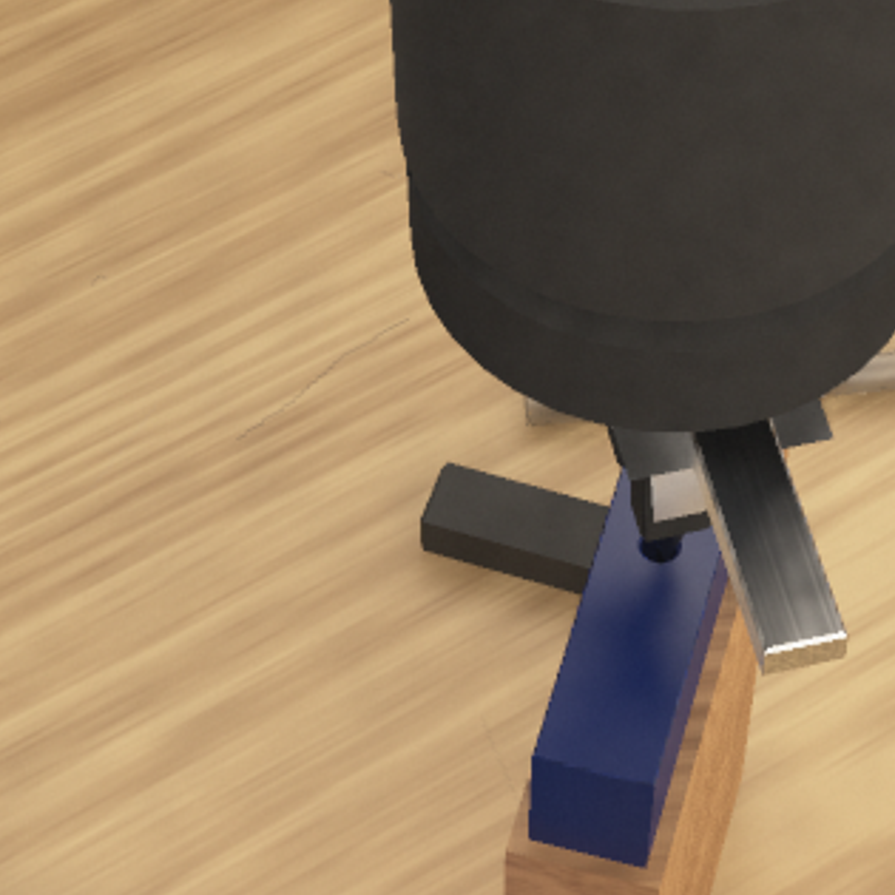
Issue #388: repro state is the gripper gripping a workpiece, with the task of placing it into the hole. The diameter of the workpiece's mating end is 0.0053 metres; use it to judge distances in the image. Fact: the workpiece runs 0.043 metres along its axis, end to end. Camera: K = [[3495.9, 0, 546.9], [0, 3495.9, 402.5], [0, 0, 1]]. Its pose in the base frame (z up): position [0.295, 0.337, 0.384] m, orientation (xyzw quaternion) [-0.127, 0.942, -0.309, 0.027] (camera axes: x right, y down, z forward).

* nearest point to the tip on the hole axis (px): (659, 544)
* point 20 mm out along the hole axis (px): (666, 469)

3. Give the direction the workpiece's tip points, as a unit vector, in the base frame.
[-0.03, -0.01, -1.00]

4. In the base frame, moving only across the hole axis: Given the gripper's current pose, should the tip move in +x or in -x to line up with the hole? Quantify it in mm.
+x, 2 mm

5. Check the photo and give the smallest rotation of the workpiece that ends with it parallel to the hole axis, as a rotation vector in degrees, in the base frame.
[1, -2, 0]
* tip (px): (666, 558)

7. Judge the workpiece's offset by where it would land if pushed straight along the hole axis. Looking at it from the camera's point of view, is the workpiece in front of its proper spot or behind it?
front

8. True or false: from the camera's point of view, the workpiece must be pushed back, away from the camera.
True
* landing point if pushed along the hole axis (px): (666, 558)

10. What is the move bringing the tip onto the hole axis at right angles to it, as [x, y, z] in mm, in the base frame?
[1.6, -2.2, 0.0]

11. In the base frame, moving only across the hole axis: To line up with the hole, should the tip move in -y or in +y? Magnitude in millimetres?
-y, 2 mm
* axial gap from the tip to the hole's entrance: 0 mm
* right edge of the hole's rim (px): (678, 546)

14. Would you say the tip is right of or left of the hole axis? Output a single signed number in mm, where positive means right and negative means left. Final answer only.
1

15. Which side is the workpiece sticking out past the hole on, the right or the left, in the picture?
right
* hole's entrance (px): (659, 545)
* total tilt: 2 degrees
